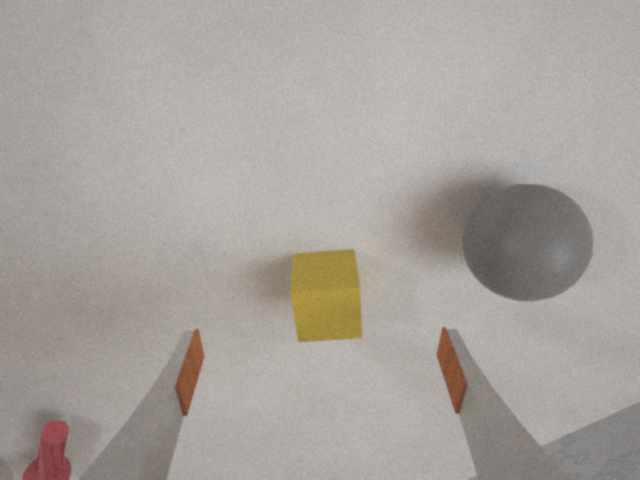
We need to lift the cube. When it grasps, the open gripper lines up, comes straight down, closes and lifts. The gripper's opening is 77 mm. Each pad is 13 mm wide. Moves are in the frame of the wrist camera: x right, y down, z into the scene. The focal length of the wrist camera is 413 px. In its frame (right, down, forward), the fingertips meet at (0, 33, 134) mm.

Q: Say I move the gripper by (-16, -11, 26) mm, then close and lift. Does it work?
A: Yes
